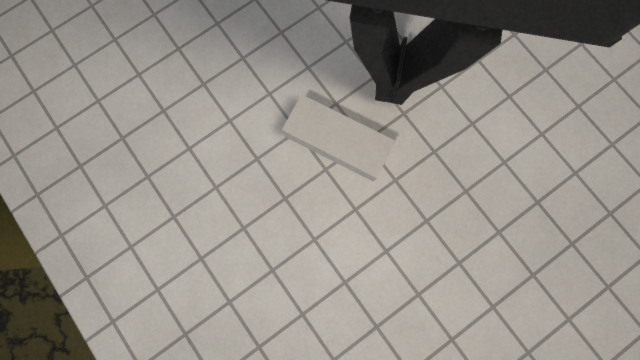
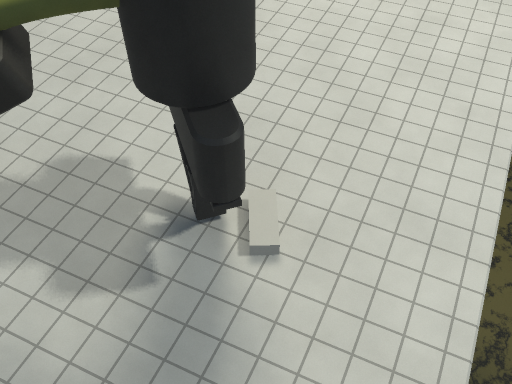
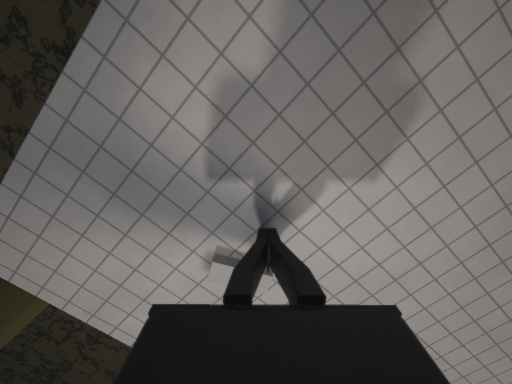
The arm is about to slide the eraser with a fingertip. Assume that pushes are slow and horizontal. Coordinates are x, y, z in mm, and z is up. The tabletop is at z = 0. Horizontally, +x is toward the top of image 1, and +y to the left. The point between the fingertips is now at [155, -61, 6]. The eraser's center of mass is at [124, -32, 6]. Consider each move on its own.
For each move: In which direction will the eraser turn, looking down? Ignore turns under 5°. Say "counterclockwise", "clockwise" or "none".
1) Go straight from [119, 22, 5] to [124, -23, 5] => clockwise
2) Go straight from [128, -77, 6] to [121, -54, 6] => clockwise
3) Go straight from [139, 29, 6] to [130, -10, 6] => none
